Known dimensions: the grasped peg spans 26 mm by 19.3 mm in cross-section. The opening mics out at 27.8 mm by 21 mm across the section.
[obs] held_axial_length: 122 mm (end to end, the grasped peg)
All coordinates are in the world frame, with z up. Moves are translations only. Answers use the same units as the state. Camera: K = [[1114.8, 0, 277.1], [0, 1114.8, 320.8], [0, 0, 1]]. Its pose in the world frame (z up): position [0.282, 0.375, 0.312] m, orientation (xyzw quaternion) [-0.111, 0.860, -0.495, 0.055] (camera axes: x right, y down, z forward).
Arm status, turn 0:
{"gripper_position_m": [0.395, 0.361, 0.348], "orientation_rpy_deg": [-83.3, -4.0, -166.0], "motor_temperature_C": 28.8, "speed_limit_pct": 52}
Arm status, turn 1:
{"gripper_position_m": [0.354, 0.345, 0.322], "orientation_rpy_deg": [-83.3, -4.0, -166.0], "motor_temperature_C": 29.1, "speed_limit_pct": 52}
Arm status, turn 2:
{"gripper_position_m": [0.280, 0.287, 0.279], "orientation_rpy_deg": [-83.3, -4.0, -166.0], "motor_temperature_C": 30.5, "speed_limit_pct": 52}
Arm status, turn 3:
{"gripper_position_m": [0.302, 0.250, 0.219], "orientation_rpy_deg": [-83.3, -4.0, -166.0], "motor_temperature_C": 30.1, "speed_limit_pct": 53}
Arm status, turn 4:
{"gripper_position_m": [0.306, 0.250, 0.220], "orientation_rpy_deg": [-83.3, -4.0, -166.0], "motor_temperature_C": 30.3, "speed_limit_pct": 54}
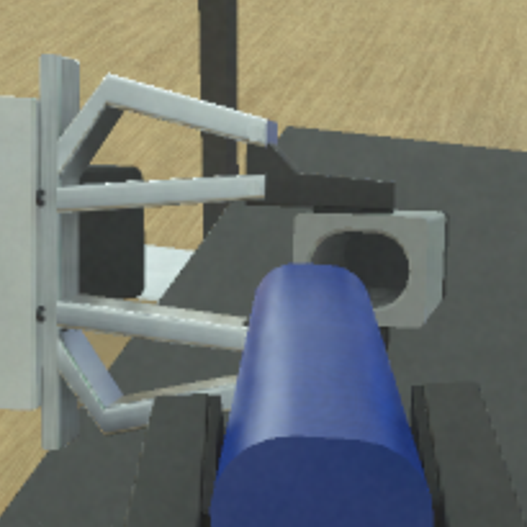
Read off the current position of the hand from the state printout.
[0.306, 0.250, 0.220]
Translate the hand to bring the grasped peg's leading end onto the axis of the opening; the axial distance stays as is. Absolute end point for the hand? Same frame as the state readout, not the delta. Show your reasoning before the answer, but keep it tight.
Now at [0.306, 0.250, 0.220]
Move by [-0.001, -0.001, 0.003]
x: 0.306 - 0.001 = 0.305
y: 0.250 - 0.001 = 0.249
z: 0.220 + 0.003 = 0.223
Answer: [0.305, 0.249, 0.223]
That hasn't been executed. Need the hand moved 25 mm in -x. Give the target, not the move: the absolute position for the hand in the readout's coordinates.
[0.281, 0.250, 0.220]
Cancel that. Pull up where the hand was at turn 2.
[0.280, 0.287, 0.279]
